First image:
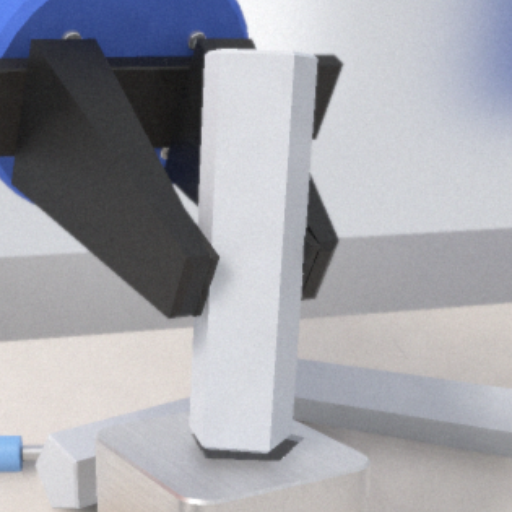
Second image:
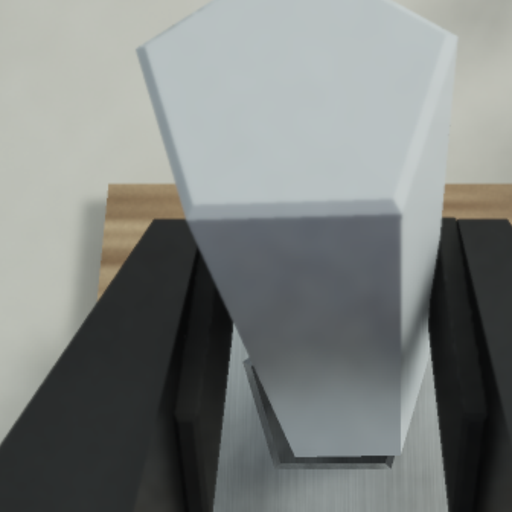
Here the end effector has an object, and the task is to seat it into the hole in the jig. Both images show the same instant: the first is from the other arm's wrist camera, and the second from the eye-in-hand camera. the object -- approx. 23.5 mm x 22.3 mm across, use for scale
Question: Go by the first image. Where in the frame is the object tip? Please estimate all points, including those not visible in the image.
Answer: (238, 438)
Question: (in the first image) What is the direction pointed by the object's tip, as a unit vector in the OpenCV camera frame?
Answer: [-0.04, 0.96, 0.26]
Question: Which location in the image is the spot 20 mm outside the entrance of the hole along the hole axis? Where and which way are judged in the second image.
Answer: (333, 349)
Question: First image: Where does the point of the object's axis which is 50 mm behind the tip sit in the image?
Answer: (251, 214)
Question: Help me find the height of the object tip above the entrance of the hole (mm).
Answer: 1 mm
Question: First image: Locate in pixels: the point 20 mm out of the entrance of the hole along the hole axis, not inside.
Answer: (246, 357)
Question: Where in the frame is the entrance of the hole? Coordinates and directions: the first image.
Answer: (246, 442)
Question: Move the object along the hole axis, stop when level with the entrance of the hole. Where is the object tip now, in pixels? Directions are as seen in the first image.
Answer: (238, 444)
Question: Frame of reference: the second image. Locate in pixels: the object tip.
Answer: (347, 386)
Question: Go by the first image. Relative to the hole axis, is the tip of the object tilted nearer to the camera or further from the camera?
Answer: Nearer
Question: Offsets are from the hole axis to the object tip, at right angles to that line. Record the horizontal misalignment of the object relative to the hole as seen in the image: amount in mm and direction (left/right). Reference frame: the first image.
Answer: 2 mm left
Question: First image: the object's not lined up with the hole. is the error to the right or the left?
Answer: to the left
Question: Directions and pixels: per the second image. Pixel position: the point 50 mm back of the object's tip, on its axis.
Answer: (324, 256)
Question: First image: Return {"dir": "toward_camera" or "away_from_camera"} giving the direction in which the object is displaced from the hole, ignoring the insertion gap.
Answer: {"dir": "toward_camera"}
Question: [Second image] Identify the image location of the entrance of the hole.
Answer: (332, 390)
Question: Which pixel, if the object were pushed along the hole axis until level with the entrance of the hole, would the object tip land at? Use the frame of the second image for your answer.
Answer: (347, 389)
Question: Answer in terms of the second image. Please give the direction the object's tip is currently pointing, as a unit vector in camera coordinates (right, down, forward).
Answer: [0.06, 0.41, 0.91]
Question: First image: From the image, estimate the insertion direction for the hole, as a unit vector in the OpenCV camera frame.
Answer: [0.01, 0.96, 0.29]
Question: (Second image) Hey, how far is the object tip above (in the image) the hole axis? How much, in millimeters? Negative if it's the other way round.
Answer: 0
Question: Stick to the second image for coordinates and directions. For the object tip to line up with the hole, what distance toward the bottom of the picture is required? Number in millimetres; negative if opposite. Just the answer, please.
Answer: 0
